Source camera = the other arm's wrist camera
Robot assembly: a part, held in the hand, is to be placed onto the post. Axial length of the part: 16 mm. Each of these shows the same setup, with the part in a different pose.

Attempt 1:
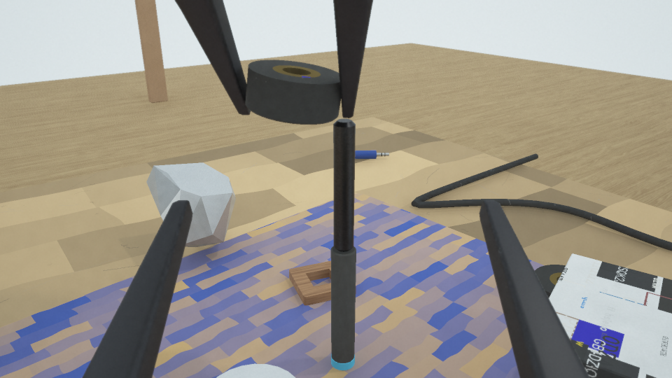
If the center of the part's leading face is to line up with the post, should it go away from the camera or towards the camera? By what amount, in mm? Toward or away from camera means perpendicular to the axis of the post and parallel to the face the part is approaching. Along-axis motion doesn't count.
away, 2.0 mm
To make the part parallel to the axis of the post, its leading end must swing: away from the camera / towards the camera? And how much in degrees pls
towards, 2°

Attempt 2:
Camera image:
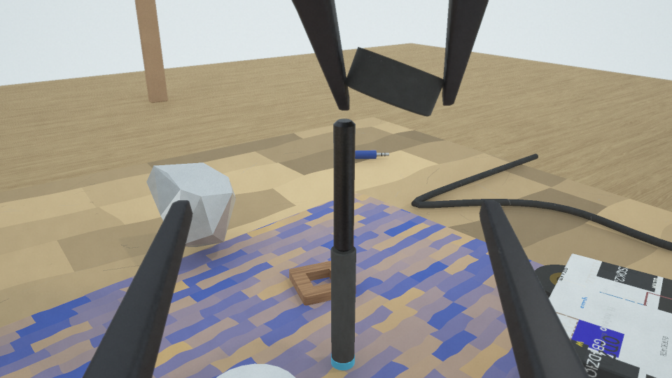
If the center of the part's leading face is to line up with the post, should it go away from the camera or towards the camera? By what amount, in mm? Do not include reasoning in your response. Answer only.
towards, 3.6 mm
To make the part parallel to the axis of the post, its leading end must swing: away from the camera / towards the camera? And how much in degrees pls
away, 9°

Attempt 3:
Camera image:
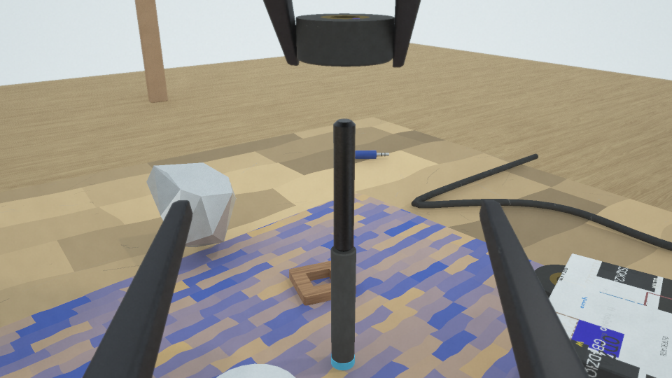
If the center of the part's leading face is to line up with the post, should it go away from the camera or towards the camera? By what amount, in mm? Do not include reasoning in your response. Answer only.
0.0 mm
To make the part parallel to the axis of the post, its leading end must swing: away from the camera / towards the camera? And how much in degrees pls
0°

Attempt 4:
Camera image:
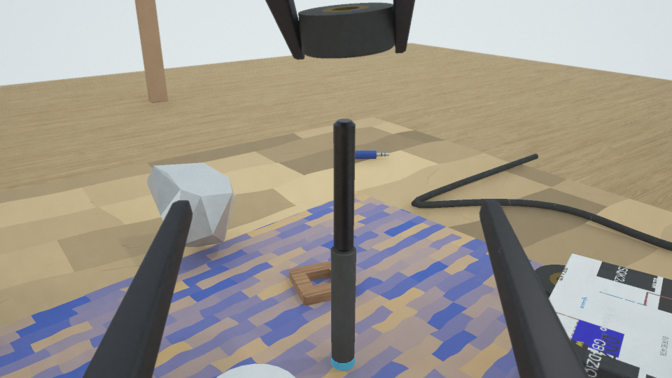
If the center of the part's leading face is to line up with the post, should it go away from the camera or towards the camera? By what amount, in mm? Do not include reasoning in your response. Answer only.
towards, 8.4 mm
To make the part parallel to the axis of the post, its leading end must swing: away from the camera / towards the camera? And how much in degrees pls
towards, 2°

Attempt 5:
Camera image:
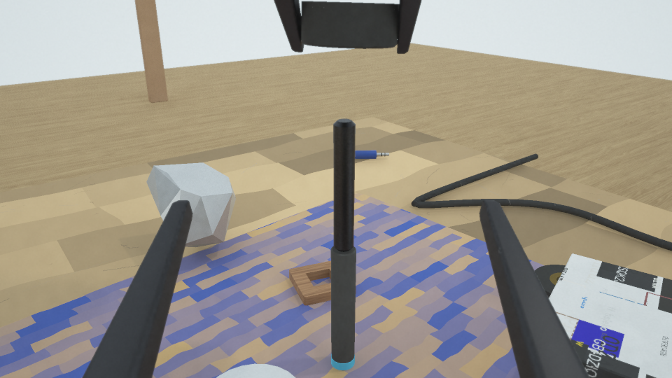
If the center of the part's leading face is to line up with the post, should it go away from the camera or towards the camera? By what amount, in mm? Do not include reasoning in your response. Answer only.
towards, 2.3 mm
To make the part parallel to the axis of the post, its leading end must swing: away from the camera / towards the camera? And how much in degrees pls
away, 3°

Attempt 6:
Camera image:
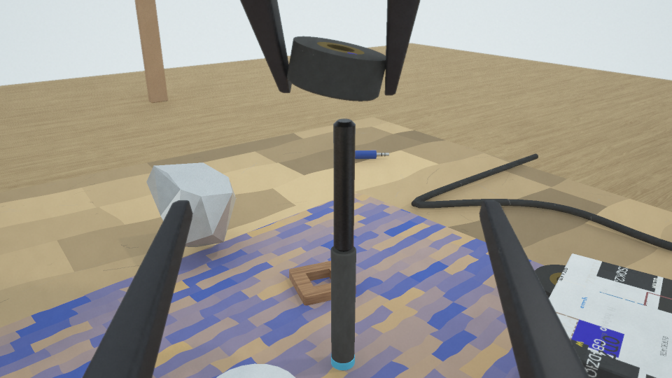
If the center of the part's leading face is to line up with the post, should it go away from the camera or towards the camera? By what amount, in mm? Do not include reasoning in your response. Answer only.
towards, 0.3 mm
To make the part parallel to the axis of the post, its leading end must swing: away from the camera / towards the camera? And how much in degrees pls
towards, 1°

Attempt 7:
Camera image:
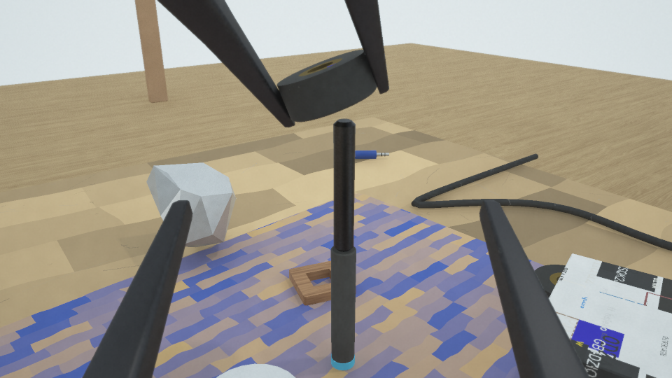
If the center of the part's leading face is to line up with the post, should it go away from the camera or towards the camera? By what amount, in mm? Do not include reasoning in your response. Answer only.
towards, 1.9 mm
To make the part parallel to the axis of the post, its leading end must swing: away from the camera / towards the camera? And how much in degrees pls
away, 2°

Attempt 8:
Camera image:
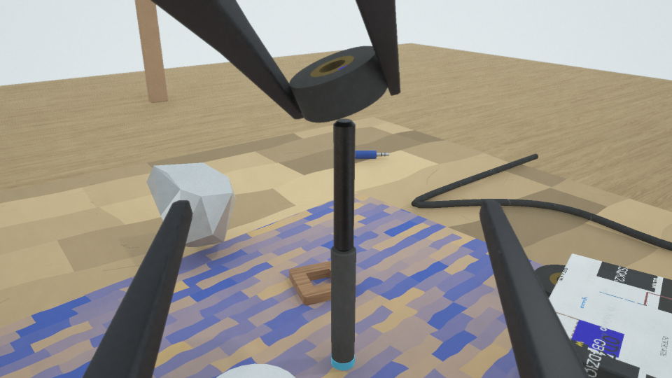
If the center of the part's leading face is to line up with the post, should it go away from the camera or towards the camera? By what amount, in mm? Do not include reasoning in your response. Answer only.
towards, 5.3 mm
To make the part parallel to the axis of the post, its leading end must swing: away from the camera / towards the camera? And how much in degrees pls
towards, 7°
